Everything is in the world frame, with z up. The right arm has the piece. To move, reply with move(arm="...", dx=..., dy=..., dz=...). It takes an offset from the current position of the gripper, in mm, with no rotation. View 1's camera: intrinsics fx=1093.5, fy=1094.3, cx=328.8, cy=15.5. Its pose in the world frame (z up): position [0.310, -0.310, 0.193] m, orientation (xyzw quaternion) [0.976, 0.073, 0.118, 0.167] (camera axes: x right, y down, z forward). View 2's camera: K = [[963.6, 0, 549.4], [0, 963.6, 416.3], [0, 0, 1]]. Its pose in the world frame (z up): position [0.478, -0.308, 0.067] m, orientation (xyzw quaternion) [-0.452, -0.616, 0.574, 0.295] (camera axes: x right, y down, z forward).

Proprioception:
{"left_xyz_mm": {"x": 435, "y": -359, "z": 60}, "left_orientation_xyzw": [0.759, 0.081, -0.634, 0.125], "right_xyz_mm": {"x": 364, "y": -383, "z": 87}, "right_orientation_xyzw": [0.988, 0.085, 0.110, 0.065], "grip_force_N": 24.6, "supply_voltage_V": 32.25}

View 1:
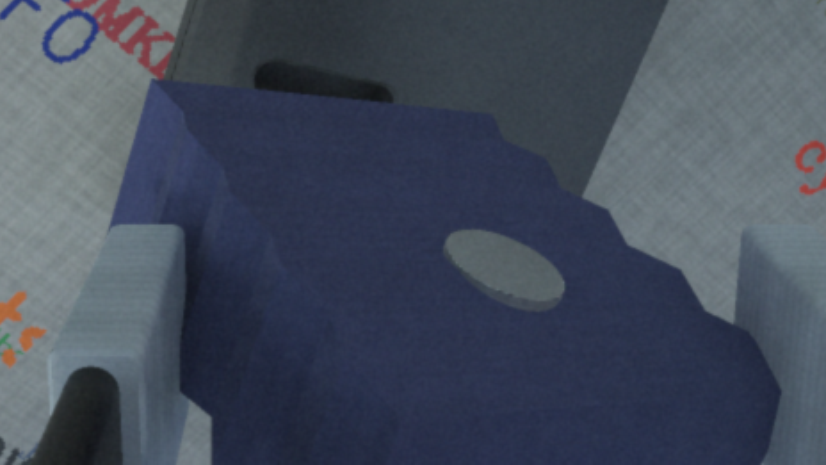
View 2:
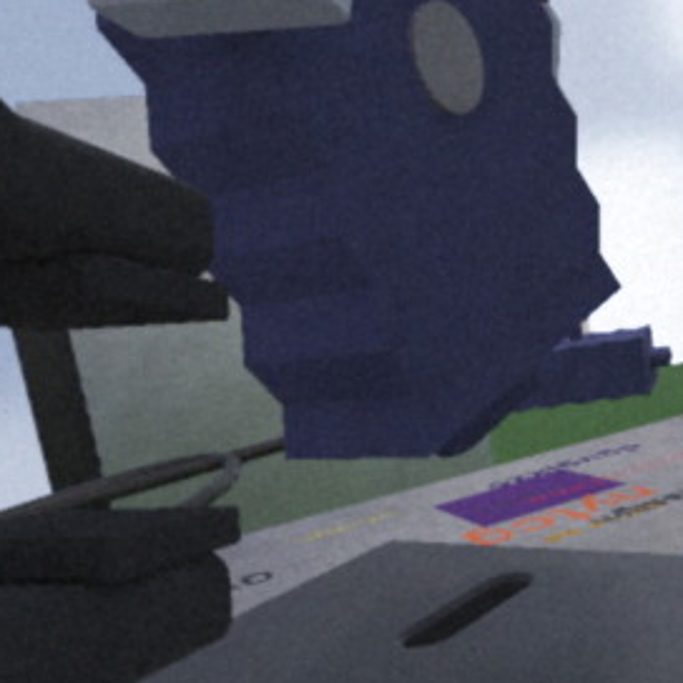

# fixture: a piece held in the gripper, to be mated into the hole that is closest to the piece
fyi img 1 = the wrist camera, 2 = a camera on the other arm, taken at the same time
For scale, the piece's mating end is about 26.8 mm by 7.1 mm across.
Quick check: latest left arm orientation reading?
[0.759, 0.081, -0.634, 0.125]
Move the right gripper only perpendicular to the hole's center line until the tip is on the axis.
move(arm="right", dx=12, dy=-2, dz=0)
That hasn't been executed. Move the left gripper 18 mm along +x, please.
move(arm="left", dx=18, dy=0, dz=0)
